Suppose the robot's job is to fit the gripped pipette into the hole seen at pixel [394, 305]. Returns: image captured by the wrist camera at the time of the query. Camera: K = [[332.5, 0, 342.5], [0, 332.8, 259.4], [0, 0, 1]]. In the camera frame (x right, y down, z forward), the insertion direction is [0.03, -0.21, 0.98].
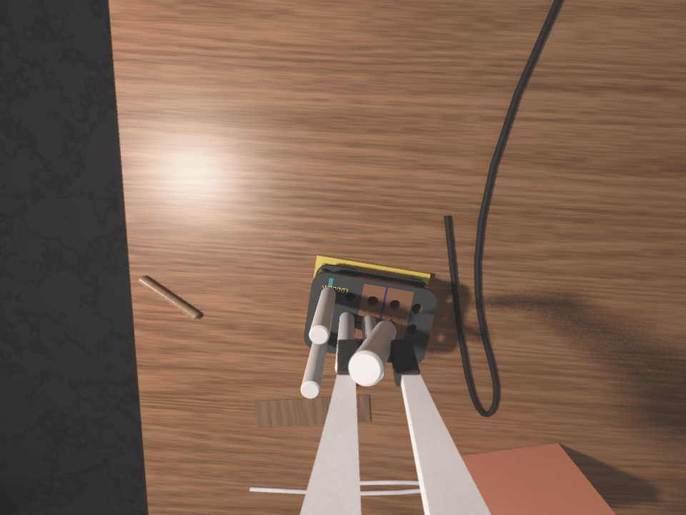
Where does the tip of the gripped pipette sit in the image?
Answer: (391, 319)

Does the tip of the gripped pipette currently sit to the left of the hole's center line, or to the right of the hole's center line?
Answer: Left

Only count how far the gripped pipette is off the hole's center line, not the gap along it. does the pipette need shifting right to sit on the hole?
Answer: yes

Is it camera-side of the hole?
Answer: Yes.

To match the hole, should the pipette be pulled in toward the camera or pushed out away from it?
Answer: Pushed out

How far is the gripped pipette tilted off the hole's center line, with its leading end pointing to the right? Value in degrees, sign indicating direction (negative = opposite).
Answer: 6

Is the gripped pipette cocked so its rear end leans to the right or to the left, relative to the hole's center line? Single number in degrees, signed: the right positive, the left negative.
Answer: -6

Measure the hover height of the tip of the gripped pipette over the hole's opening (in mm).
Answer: 34.7 mm

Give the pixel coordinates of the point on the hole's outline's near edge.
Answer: (393, 300)

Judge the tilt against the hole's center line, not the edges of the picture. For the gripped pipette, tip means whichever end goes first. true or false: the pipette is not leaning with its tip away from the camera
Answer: false

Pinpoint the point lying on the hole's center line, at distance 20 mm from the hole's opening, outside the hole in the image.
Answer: (398, 314)

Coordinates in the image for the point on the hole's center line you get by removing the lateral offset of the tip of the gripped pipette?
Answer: (401, 322)

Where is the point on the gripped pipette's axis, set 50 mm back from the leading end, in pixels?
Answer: (385, 332)
